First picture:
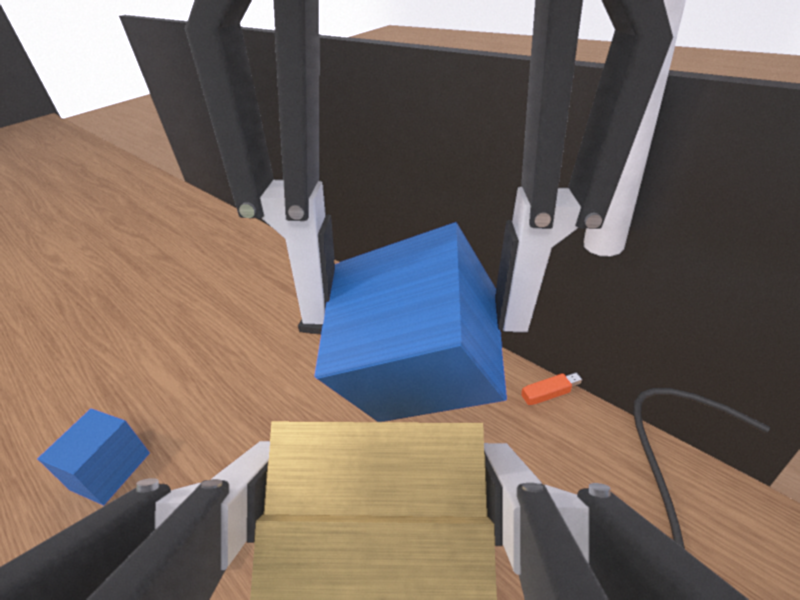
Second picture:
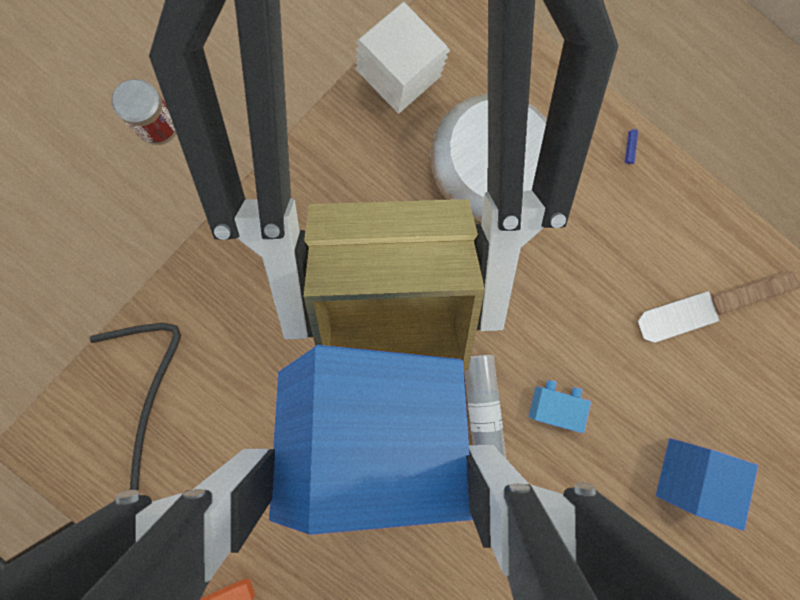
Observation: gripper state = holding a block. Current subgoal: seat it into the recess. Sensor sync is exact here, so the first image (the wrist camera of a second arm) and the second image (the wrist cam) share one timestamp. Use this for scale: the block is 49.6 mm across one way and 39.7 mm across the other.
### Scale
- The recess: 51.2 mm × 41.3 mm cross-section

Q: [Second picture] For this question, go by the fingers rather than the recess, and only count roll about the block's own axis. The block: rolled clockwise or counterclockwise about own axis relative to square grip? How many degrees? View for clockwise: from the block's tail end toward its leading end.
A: 28.0° clockwise
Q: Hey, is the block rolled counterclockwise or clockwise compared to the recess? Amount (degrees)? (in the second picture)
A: 27.6° clockwise
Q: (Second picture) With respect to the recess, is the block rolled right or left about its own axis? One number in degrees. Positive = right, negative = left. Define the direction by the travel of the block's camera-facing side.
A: +27.6
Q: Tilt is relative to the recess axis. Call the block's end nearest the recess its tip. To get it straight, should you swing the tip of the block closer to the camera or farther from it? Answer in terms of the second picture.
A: farther
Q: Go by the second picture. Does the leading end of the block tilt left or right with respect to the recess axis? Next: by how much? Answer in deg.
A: 1.3° right
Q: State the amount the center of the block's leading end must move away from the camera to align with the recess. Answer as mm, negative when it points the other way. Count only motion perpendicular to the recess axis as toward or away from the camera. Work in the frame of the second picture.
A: -1.0
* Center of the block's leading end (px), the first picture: (413, 390)
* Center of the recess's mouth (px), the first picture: (381, 422)
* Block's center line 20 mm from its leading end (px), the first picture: (414, 337)
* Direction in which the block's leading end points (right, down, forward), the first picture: [-0.04, 0.80, -0.60]
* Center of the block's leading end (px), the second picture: (367, 364)
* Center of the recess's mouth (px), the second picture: (395, 337)
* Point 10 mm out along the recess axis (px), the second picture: (396, 361)
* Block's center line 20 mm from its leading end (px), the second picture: (367, 426)
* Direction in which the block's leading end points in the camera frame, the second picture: [-0.02, -0.94, 0.34]
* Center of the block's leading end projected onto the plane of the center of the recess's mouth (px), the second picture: (367, 340)
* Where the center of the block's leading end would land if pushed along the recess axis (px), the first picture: (413, 423)
